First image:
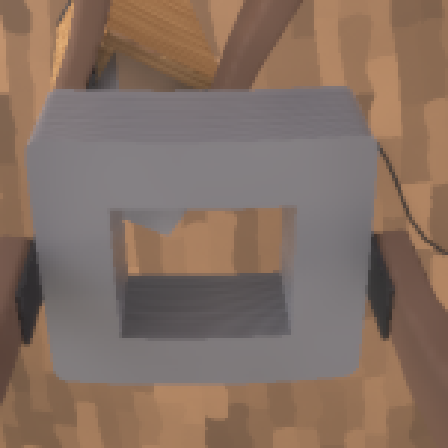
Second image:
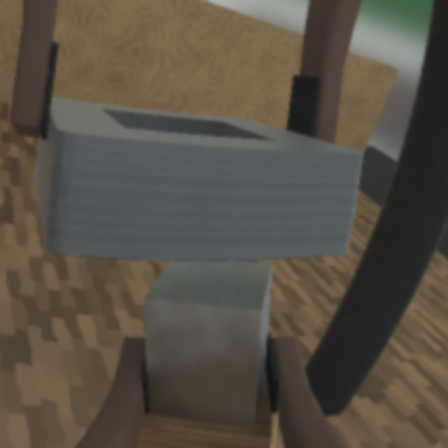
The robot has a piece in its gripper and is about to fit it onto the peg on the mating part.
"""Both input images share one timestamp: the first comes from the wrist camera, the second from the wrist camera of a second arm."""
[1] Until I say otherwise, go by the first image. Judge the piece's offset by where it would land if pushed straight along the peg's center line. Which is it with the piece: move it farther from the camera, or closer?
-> Move it closer to the camera, 1.9 mm.
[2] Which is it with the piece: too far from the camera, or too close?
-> Too far from the camera, 1.9 mm.
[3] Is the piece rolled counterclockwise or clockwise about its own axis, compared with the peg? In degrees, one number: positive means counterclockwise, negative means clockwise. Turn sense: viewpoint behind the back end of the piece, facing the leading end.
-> 30
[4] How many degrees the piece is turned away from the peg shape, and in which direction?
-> 30° counterclockwise
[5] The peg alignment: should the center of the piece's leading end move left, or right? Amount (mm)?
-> Left, 8.0 mm
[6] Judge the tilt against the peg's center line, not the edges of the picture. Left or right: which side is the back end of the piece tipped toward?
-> Left
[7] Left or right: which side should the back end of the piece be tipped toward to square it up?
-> Right
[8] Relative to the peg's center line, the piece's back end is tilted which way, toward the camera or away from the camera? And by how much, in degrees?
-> Away, 1°
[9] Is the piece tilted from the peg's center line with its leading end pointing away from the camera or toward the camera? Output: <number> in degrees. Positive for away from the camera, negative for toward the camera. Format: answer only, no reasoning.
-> -1
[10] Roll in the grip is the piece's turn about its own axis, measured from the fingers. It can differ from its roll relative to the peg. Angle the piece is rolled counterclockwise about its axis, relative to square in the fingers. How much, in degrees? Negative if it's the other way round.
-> 0
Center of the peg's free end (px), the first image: (145, 174)
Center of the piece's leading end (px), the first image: (202, 216)
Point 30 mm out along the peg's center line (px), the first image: (161, 271)
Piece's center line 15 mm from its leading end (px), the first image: (203, 270)
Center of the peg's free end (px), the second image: (212, 280)
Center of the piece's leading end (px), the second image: (170, 215)
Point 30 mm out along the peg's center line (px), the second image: (215, 129)
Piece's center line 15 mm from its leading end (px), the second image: (180, 135)
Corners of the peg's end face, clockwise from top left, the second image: (173, 255), (271, 263), (261, 309), (144, 297)
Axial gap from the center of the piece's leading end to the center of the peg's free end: 14.2 mm
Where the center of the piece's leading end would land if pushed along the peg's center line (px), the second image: (170, 283)
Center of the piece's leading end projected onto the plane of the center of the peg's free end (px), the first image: (191, 175)
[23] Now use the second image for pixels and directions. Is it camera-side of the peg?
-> Yes.
